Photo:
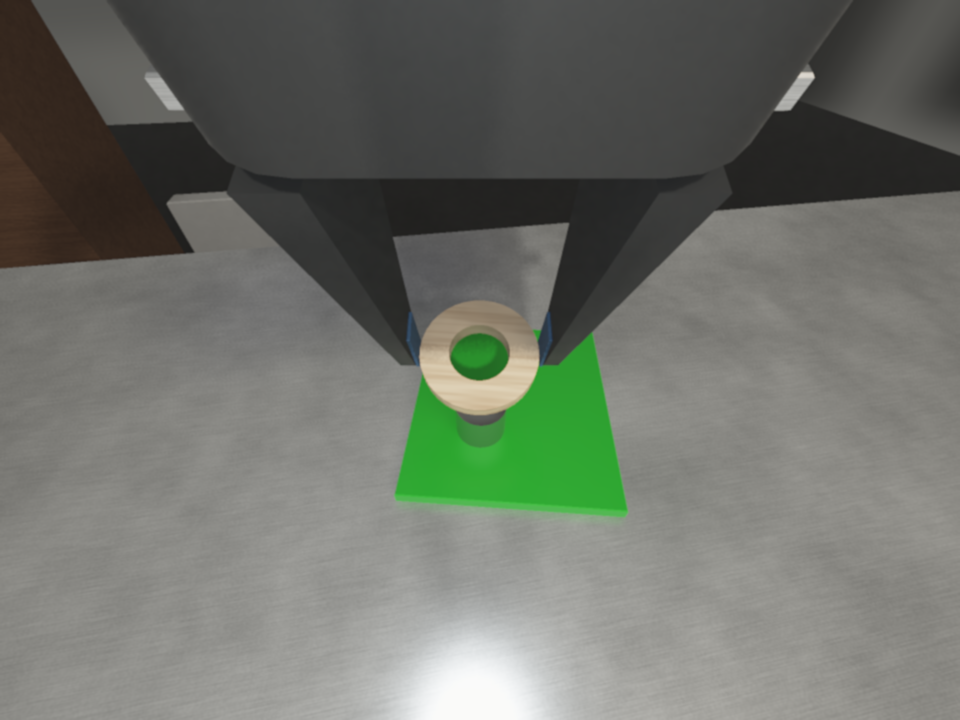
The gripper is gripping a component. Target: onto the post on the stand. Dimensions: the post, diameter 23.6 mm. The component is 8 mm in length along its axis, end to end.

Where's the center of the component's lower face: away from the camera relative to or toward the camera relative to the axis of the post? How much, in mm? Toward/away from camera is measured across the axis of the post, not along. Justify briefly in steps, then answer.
Leading end at [479, 359], post at [481, 404]
Gap along the axis ≈ 17.7 mm
Pushed straight on, it lands at [479, 385]
Its miss has a component of 19.0 px away from the camera
Scale that way ≈ 1.68 px/mm
Offset = 19.0 / 1.68 = 11.3 mm
So: Away, 11.3 mm

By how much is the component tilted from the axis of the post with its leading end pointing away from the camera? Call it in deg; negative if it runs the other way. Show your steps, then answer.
If it were straight, the component would be seen about 44° from end-on
It's seen about 23° from end-on
Its upper end leans 44 - 23 = 21° toward the camera, so its leading end points away from the camera
So: +21
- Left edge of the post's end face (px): [455, 403]
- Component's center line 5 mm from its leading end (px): [479, 354]
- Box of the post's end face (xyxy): [455, 384, 506, 425]
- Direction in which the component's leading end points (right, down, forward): [0.00, 0.39, 0.92]
